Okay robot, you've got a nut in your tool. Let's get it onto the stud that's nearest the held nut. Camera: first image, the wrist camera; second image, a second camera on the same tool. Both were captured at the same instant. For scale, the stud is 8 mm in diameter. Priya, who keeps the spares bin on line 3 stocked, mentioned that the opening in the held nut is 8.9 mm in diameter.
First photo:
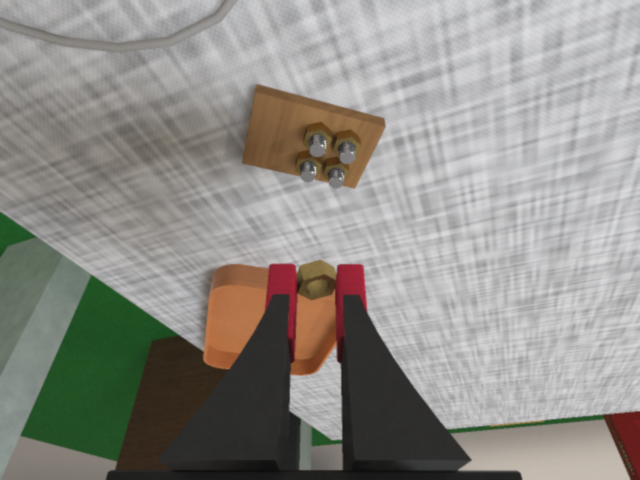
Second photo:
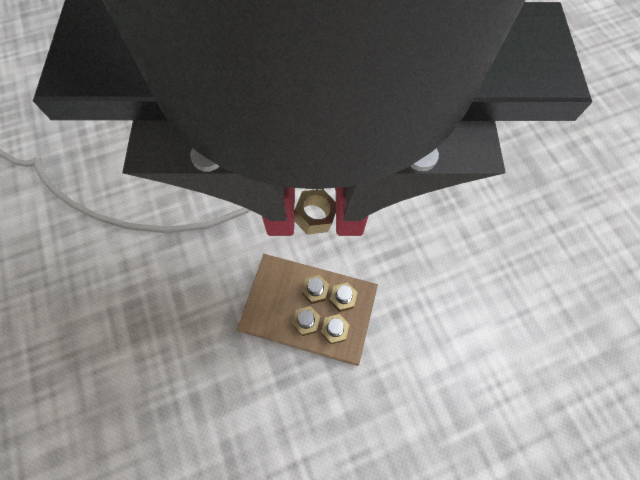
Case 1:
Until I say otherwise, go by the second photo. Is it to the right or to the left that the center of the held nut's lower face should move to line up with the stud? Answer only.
right
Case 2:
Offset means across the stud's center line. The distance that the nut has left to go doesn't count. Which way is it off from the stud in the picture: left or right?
Left
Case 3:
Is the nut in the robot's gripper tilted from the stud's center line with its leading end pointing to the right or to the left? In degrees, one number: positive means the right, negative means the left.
-11
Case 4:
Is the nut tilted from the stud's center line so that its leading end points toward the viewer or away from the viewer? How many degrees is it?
toward, 3°
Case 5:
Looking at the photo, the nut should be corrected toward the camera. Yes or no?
Yes
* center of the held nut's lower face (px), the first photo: (314, 272)
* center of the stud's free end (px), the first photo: (317, 150)
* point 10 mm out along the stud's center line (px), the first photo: (317, 164)
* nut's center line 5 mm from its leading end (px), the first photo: (317, 283)
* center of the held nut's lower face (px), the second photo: (313, 216)
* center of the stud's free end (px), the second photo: (315, 284)
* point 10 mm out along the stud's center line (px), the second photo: (315, 279)
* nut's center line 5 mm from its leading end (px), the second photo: (315, 209)
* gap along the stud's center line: 73.4 mm
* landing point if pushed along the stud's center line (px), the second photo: (313, 277)
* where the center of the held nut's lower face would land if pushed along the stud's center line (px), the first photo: (315, 144)
